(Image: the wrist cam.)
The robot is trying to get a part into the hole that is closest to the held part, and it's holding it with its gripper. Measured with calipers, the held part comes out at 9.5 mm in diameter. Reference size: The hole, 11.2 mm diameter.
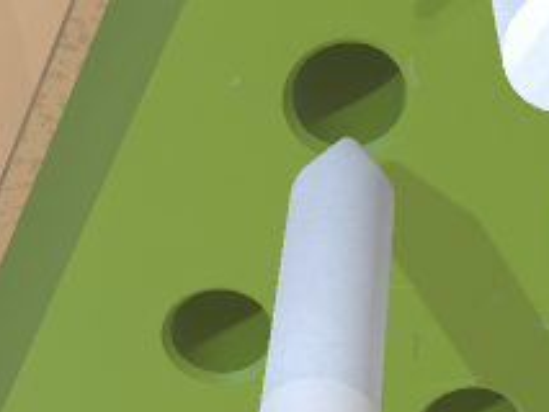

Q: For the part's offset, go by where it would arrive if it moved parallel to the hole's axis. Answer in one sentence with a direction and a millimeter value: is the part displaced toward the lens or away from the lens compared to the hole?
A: It is displaced 1.3 mm away from the lens.
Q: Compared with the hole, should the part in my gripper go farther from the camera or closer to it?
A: It should go closer to the camera.
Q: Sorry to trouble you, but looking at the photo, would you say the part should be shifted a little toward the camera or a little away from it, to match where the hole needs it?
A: toward
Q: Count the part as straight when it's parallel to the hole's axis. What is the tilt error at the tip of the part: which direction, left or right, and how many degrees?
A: Right, 5°
